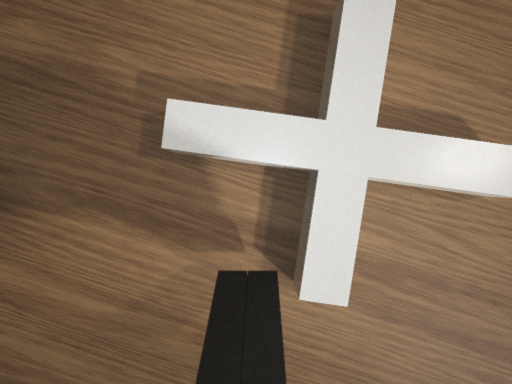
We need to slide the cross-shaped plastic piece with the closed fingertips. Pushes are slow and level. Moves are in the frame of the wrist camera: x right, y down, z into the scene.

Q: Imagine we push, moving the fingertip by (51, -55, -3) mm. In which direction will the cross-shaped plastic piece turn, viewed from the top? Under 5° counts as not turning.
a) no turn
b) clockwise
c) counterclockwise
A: c

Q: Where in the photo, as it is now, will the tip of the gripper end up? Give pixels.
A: (369, 149)

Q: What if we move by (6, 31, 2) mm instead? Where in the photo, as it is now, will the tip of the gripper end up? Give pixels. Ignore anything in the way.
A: (261, 345)
